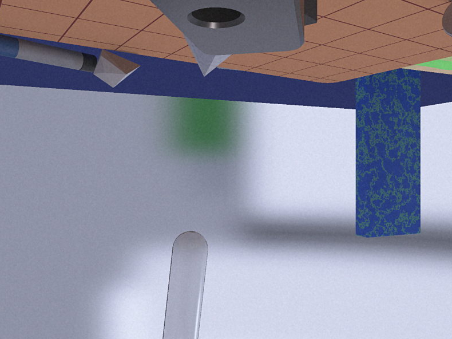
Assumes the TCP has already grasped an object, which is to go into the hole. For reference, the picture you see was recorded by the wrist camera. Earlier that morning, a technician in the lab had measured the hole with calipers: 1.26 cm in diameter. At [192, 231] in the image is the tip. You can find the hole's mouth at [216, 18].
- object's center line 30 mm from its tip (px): [182, 322]
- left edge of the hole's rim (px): [191, 18]
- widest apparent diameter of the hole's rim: 49 px
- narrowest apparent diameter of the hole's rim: 18 px
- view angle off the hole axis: 70°
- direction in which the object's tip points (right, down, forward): [0.11, -0.99, -0.04]
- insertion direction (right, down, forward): [0.00, -1.00, 0.00]
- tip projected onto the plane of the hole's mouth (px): [192, 50]

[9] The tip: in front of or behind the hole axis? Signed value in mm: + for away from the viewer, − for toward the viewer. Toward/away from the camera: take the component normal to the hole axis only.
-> 29.9

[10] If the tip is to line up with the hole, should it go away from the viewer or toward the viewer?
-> toward

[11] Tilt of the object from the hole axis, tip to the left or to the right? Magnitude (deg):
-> right, 6°

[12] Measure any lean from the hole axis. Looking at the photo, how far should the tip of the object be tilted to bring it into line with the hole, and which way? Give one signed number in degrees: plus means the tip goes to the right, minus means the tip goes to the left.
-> -6°

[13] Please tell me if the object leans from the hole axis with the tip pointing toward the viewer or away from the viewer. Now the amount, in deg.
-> toward, 2°

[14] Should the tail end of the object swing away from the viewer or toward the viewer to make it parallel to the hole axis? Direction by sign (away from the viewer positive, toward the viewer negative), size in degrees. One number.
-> -2
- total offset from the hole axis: 30.7 mm
